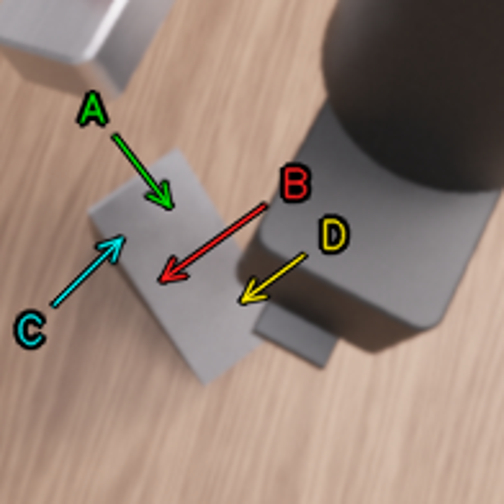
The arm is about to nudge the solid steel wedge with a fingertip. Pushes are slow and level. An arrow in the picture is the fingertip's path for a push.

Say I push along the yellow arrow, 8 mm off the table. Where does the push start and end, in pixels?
From (303, 255) to (243, 300)

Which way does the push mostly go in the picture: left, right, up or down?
left

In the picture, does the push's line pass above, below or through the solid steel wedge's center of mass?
Below it

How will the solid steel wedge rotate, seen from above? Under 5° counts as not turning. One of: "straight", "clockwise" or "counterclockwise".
clockwise
